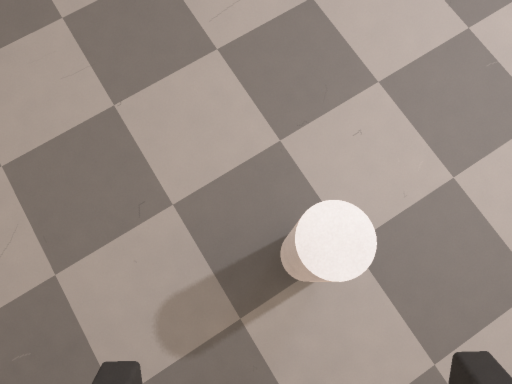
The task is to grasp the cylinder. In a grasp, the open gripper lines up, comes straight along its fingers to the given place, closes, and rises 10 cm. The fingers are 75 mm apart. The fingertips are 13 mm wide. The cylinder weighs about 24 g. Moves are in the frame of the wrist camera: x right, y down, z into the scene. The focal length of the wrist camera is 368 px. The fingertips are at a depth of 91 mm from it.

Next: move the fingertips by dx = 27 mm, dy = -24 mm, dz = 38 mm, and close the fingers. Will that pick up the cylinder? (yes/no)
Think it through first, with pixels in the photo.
Open fingertips: [254, 258] and [467, 253]
Their height above the table: 37 mm
Way in: clear.
The fingers overlap it by 24 mm from their tips.
Width at the pads: 26 mm
Once gripped, the pads press on it about 10° from head-on.
Weight: about 24 g
Center of mass: [318, 248]
The pads can hold that.
Answer: yes
